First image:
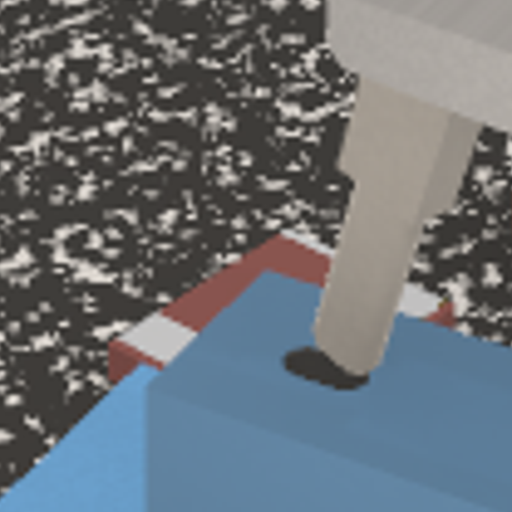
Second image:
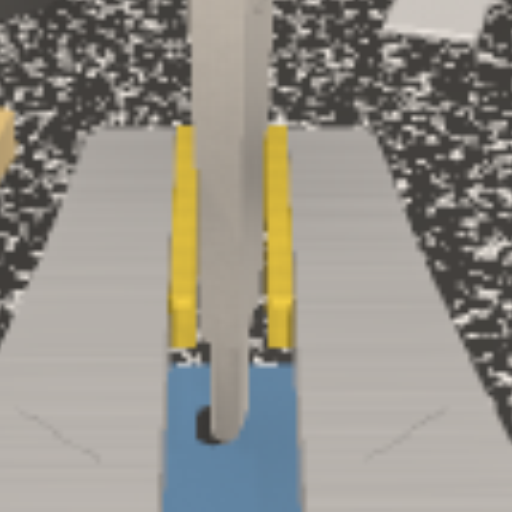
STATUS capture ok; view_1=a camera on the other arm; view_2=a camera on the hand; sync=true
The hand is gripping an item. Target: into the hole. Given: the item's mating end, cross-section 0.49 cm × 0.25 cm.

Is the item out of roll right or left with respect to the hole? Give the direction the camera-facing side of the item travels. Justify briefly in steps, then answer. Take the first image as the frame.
Across its leading end, its midline runs from (320, 333) to (367, 373)
Matched to the hole, that would run from (315, 337) to (373, 368)
So it's rolled about 17° left
=> Left

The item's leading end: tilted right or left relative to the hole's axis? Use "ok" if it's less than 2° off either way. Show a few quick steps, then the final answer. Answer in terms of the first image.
Leading end at (344, 353)
10 mm back along its center line: (382, 228)
If it were straight, that would be at (350, 216)
The difference has a component of 32.2 px right
At about 17.12 px/mm, that's 32.2 / 17.12 = 1.9 mm
Its back end leans asin(1.9 / 10) = 11° that way, so its leading end points left
=> Left

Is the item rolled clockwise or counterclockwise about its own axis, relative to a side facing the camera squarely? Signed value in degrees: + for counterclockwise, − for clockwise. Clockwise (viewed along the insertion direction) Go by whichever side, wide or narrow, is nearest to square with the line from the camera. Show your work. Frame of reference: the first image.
Across its leading end, its midline runs from (320, 333) to (367, 373)
Square to the camera, that would run from (311, 343) to (376, 363)
So it's rolled about 34° clockwise
=> -34

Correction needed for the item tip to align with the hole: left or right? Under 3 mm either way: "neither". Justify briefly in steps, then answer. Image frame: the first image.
Leading end at (344, 353), hole at (326, 368)
Gap along the axis ≈ 0.6 mm
Pushed straight in, it lands at (343, 360)
Its miss has a component of 17.5 px right
Scale that way ≈ 16.44 px/mm
Offset = 17.5 / 16.44 = 1.1 mm
=> neither

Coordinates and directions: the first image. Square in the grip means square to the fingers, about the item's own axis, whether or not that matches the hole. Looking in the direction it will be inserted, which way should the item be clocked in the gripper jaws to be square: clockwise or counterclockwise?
Counterclockwise

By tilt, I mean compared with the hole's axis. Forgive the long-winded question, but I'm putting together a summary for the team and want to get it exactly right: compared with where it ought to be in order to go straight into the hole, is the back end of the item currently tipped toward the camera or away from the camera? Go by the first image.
Toward

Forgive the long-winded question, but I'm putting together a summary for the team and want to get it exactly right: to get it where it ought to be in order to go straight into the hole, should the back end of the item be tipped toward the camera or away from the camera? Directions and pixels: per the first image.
Away

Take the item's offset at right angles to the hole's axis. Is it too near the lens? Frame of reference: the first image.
No
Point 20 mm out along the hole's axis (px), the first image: (337, 85)
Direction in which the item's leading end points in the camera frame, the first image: [-0.17, 0.76, 0.63]
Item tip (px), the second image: (229, 423)
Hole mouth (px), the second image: (214, 424)
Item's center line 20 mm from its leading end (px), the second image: (230, 256)
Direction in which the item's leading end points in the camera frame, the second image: [0.00, 0.73, 0.68]
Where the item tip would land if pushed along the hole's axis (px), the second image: (229, 428)
